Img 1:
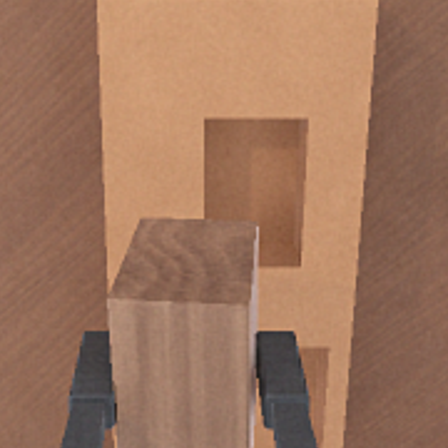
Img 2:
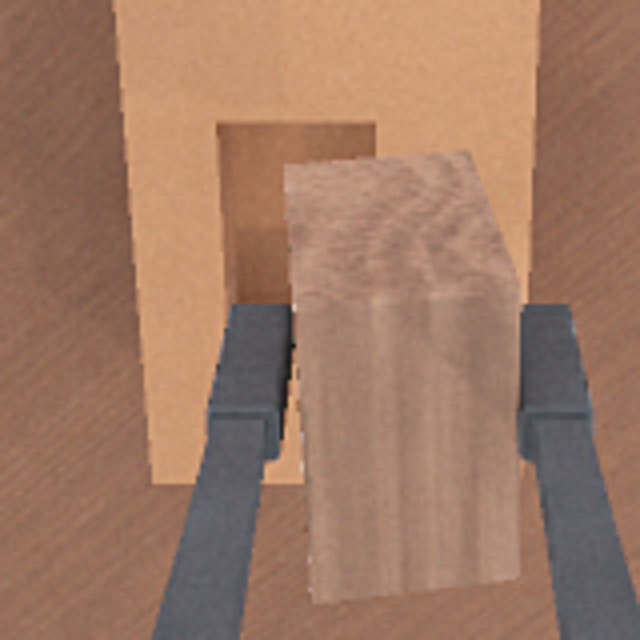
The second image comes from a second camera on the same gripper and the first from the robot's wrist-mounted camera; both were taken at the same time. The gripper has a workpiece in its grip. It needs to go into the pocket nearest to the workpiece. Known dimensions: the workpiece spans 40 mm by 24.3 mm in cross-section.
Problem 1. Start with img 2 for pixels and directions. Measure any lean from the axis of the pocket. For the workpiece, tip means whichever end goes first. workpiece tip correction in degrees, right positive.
7

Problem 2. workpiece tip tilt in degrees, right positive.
-7

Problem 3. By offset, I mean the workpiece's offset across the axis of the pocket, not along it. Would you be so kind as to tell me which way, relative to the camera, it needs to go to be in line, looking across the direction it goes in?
Away from the camera

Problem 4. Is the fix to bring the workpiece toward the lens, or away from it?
Away from the lens, 12.3 mm.

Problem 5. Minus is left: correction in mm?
-12.8 mm

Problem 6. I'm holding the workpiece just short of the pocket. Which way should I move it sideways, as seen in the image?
Left.

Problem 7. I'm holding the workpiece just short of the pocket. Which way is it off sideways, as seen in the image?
Right.
